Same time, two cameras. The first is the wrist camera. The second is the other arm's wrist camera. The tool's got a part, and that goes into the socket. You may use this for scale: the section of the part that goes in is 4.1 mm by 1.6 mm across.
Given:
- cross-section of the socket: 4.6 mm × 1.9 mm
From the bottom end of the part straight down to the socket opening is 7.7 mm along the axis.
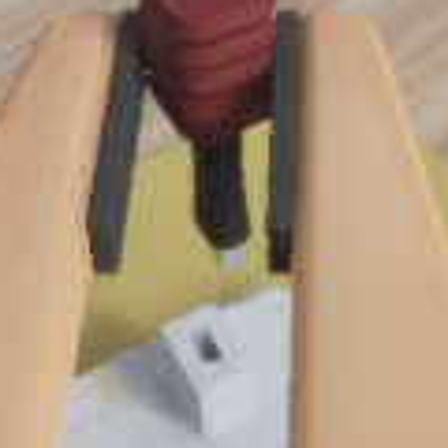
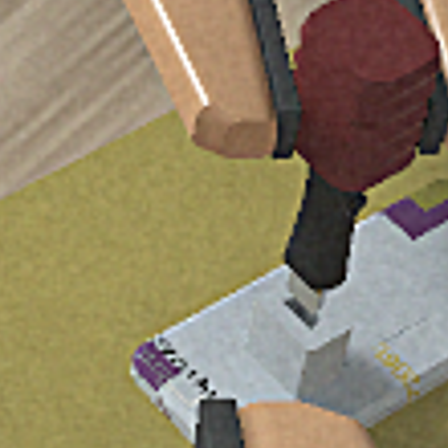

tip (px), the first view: [224, 258]
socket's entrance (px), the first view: [206, 346]
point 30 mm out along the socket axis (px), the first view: [187, 135]
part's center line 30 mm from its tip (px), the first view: [208, 31]
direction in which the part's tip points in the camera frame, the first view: [0.00, 0.78, 0.62]
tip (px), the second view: [306, 300]
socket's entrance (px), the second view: [303, 311]
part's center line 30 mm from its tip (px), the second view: [360, 84]
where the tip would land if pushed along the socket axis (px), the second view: [293, 348]
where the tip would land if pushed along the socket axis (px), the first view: [228, 307]
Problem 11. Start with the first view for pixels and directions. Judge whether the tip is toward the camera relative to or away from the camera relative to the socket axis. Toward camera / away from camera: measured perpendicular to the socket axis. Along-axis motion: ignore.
away
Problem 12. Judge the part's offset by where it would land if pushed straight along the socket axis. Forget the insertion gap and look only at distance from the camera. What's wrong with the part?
Too far from the camera.
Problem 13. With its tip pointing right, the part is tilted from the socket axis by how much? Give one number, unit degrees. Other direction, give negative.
-0.1
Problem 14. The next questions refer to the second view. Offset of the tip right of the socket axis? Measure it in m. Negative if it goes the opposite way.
0.0000
